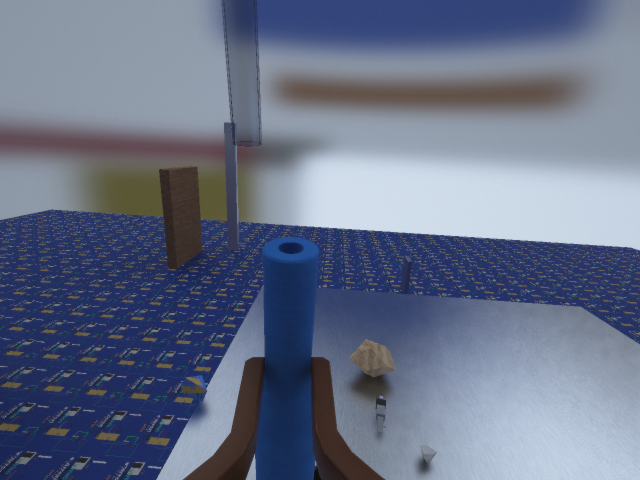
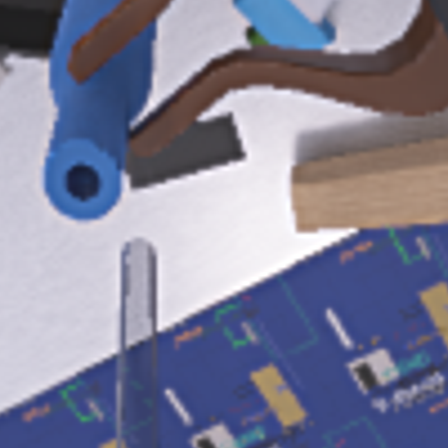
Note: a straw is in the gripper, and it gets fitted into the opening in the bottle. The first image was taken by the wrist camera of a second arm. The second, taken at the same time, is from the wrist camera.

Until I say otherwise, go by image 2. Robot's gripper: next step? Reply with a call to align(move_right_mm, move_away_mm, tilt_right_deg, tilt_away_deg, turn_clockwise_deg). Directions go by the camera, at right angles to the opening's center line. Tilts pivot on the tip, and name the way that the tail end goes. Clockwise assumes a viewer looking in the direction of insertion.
align(-8.8, -1.0, -1, 0, 0)
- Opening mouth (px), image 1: [291, 247]
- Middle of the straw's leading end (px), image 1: [247, 143]
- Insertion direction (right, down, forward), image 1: [-0.06, 0.90, 0.43]
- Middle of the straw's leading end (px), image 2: [138, 254]
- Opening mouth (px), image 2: [82, 182]
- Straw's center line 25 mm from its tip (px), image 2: [138, 336]
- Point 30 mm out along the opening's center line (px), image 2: [68, 263]
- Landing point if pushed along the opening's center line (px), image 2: [142, 200]
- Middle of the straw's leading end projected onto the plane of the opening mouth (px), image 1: [251, 259]
